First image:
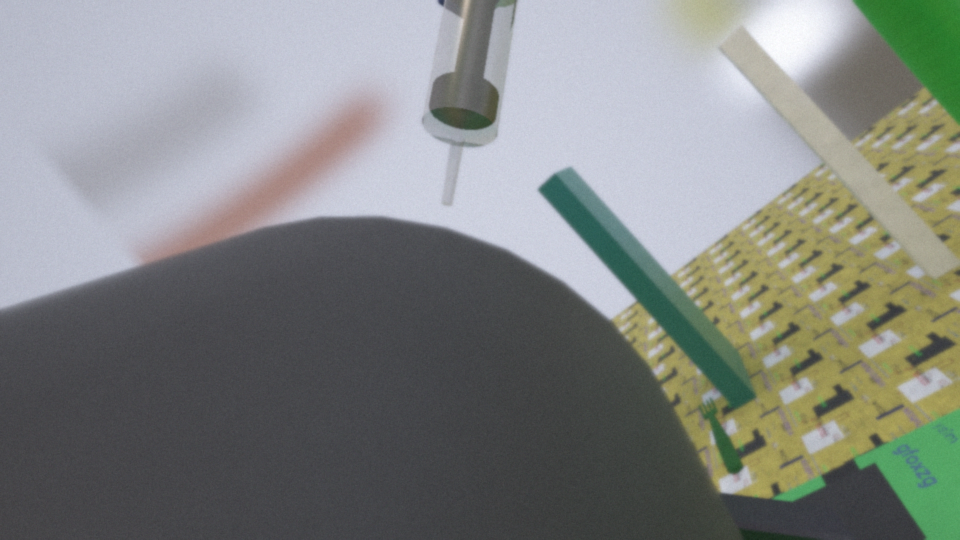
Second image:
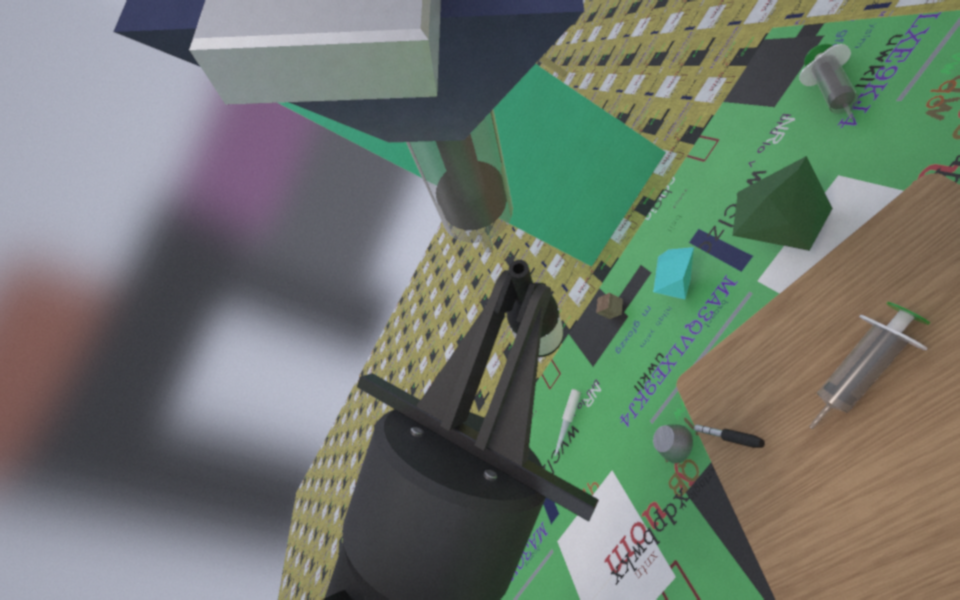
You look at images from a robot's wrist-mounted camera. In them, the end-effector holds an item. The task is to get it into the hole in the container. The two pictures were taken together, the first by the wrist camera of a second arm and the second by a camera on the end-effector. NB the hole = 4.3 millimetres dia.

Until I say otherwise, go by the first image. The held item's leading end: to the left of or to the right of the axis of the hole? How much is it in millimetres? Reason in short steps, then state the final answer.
Tip at [446, 204], hole at [468, 261]
Gap along the axis ≈ 14.2 mm
Pushed straight in, it lands at [439, 255]
Its miss has a component of 29.1 px left
Scale that way ≈ 3.83 px/mm
Offset = 29.1 / 3.83 = 7.6 mm
Answer: 7.6 mm left

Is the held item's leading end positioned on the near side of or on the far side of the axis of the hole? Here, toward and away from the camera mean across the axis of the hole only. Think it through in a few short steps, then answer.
The first image: tip at [446, 204], hole at [468, 261]
The second image: tip at [488, 249], hole at [518, 268]
Let g be the gap along the axis, d the offset away from the first image's camera, and s the offset to the right in the first image
s ≈ -7.6 mm
In the first image it looks 14.4 mm out along the axis: 0.97 g - 0.24 d - 0.01 s = 14.4
In the second image it looks 9.0 mm out along the axis: 0.48 g + 0.72 d - 0.5 s = 9.0
Solving: g = 14.2 mm, d = -2.3 mm
Answer: Near side

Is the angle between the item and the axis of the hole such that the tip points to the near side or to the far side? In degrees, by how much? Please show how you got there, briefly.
Tip at [446, 204]
50 mm back along its center line: [474, 42]
If it were straight, that would be at [468, 40]
The difference has a component of 1.5 px to the far side
At about 2.29 px/mm, that's 1.5 / 2.29 = 0.7 mm
Its rear end leans asin(0.7 / 50) = 1° that way, so its tip points to the near side
Answer: 1° to the near side

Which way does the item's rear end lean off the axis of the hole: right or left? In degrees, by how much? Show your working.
Tip at [446, 204]
50 mm back along its center line: [474, 42]
If it were straight, that would be at [468, 40]
The difference has a component of 6.2 px right
At about 3.48 px/mm, that's 6.2 / 3.48 = 1.8 mm
Its rear end leans asin(1.8 / 50) = 2° that way, so its tip points left
Answer: 2° right
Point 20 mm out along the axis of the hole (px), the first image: [476, 190]
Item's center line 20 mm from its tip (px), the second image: [478, 216]
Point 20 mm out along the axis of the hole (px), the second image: [509, 239]
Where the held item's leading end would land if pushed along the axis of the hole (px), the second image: [496, 268]

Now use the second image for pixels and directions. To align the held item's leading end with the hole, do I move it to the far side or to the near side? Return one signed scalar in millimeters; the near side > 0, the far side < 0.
+2.9
